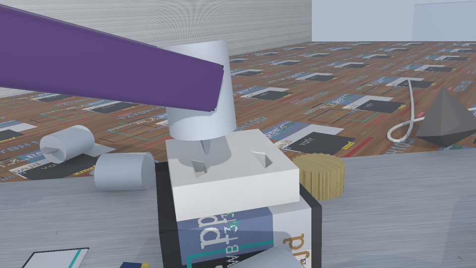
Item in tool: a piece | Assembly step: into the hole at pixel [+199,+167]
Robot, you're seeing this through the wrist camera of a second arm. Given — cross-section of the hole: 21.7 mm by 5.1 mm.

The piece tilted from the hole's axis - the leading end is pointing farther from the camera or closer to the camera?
Closer

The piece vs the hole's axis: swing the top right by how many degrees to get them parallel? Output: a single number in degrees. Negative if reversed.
3

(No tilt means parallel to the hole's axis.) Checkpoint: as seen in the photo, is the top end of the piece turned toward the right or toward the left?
left

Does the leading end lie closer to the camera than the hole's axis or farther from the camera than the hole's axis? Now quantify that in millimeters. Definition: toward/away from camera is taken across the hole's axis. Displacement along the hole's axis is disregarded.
Closer, 21.4 mm

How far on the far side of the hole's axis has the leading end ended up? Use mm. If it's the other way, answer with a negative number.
-21.4
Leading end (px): [206, 152]
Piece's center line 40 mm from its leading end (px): [192, 47]
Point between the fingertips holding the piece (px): [211, 83]
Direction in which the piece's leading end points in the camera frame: [0.11, 0.96, 0.25]
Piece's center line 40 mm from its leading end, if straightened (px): [197, 46]
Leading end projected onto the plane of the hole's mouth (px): [209, 186]
